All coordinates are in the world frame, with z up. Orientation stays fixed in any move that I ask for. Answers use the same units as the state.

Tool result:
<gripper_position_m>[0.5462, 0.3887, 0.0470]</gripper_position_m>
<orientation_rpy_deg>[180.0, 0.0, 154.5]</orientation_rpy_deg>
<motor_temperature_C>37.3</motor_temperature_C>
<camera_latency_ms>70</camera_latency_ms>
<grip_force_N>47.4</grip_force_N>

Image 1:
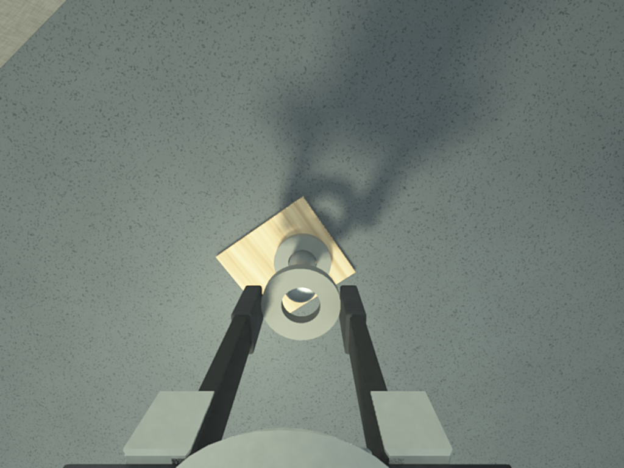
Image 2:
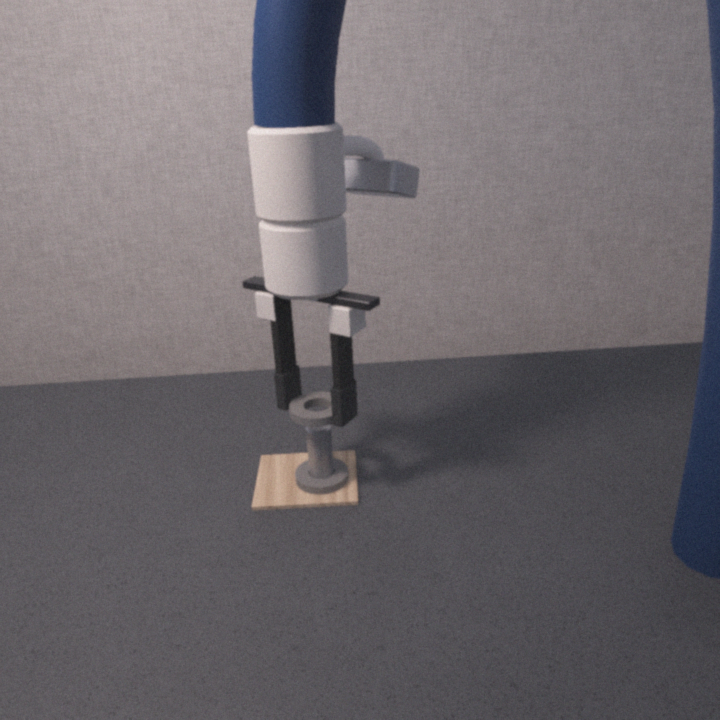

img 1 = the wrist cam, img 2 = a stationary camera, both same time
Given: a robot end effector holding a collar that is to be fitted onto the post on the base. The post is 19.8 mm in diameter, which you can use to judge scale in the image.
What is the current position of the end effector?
[0.5462, 0.3887, 0.0470]
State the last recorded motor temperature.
37.3 C
